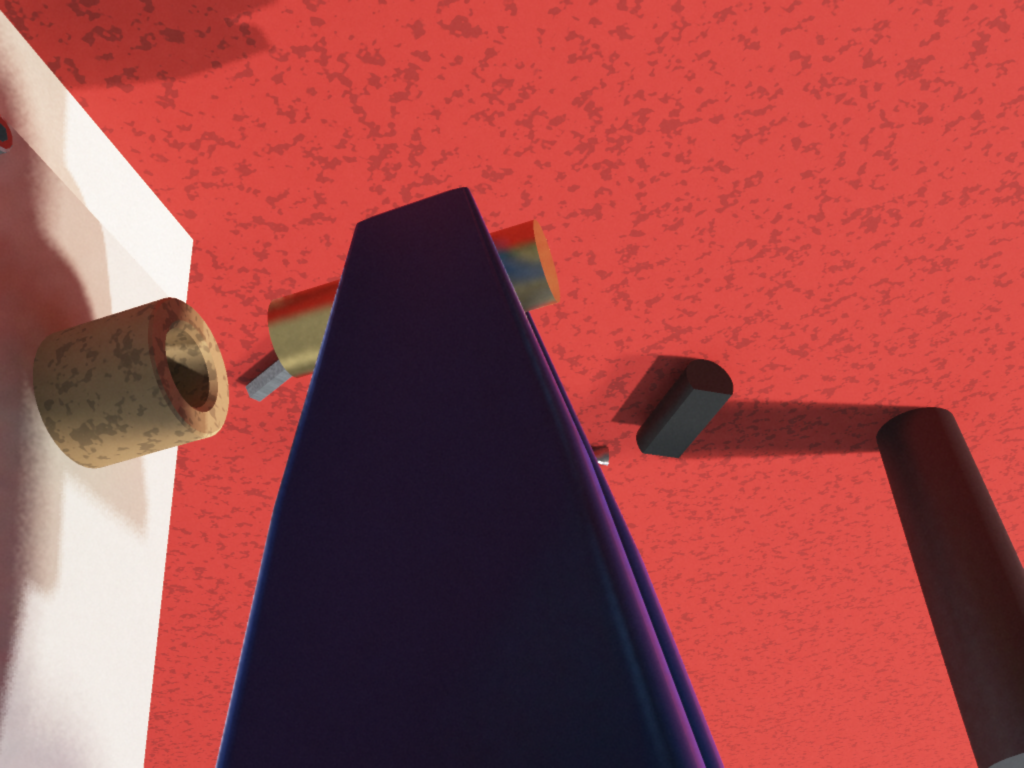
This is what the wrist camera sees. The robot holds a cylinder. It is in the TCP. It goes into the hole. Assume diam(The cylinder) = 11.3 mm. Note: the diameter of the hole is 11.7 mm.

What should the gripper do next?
It's lined up and straight, so push it straight in.
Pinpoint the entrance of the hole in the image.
(192, 366)
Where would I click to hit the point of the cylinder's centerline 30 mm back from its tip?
(492, 277)
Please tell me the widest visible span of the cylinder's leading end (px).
82 px
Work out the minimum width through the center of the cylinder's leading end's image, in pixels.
31 px
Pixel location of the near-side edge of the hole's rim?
(173, 371)
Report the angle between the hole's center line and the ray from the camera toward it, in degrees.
63.0°
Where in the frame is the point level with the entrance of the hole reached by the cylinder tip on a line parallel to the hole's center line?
(192, 366)
